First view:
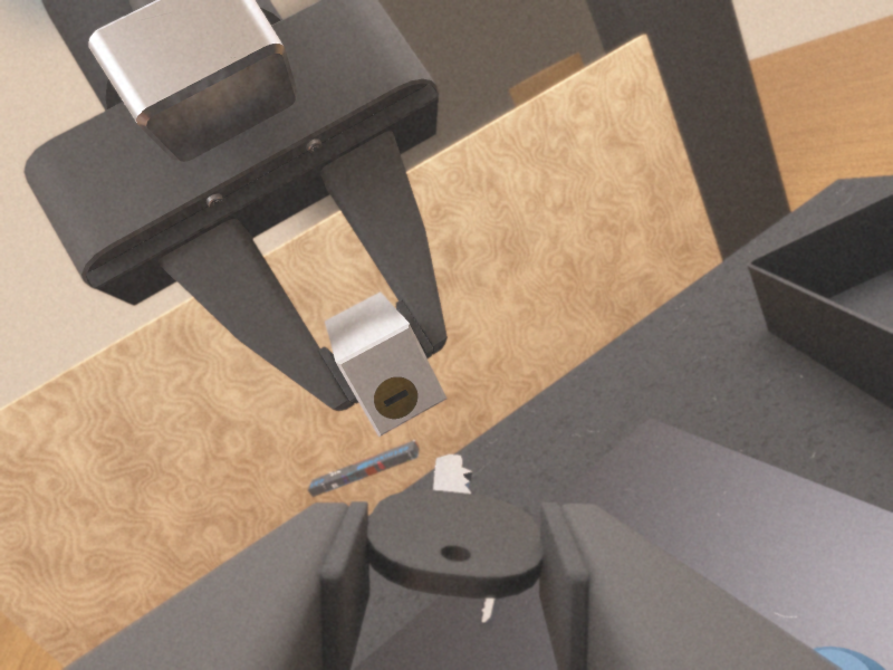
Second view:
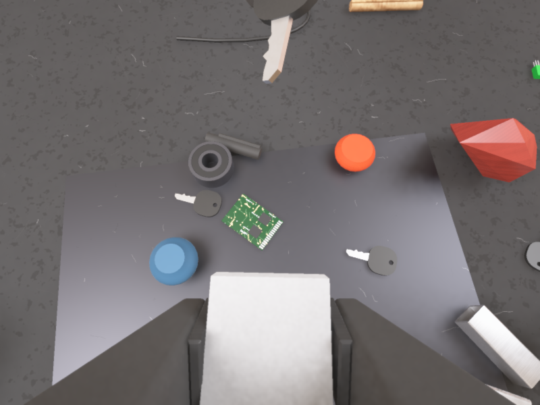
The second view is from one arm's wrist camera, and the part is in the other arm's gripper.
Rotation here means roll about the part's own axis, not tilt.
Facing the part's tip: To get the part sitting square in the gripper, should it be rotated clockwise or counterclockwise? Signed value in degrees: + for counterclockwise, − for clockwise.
-6
